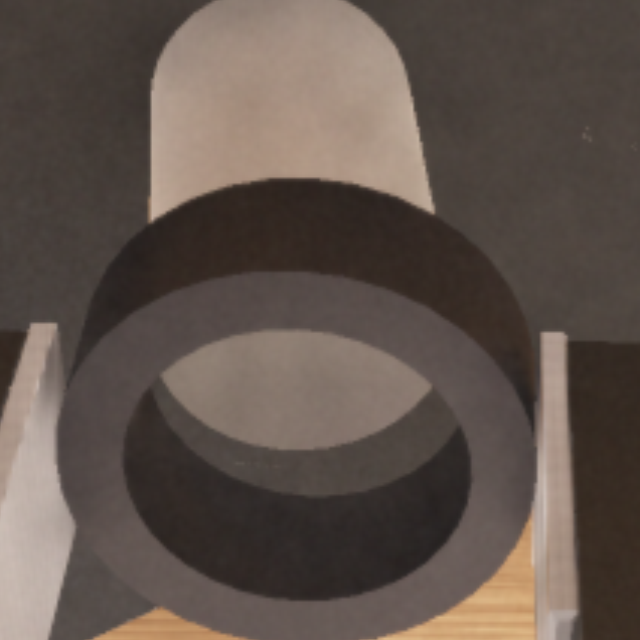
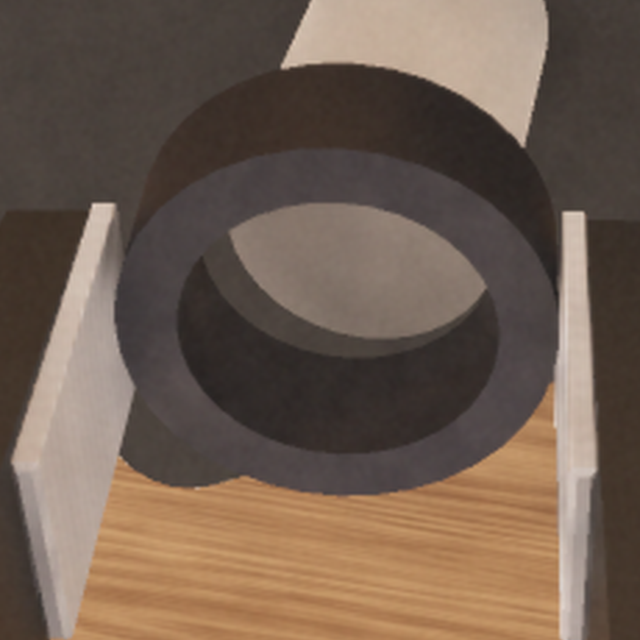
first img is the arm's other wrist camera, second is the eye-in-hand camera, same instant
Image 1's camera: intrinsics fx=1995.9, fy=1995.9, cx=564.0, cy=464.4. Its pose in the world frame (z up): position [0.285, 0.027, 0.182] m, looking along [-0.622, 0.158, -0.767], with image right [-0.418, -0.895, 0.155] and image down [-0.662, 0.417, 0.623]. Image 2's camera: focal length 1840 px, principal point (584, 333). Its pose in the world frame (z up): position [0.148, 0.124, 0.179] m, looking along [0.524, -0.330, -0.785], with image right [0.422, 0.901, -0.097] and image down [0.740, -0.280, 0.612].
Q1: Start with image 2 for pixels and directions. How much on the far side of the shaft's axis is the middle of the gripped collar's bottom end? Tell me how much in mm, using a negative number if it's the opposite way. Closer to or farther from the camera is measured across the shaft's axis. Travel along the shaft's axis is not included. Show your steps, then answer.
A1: Image 2: leading end at (350, 241), shaft at (362, 229)
Image 1: leading end at (310, 370), shaft at (303, 331)
Let g be the gap along the axis, d the offset away from image 2's camera, and s the offset to the right in image 2
s ≈ -0.6 mm
In image 2 it looks 1.2 mm out along the axis: 0.6 g + 0.8 d = 1.2
In image 1 it looks 2.8 mm out along the axis: 0.57 g - 0.77 d - 0.27 s = 2.8
Solving: g = 3.3 mm, d = -1.0 mm
Answer: -1.0
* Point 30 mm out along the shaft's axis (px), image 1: (330, 616)
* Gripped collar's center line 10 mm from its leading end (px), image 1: (300, 458)
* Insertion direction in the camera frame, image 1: [-0.15, -0.62, 0.77]
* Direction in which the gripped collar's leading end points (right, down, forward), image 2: [-0.03, -0.62, 0.78]
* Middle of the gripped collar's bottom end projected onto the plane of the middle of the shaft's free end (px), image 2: (358, 217)
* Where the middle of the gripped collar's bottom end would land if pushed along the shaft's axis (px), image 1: (307, 343)
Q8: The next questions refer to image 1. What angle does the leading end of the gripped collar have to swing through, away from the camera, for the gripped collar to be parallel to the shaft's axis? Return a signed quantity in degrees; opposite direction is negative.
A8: -1
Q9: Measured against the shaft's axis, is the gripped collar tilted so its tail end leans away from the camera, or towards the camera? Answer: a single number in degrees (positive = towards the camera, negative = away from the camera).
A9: 1
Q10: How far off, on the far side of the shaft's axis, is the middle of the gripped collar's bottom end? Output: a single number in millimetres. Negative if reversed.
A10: 1.1
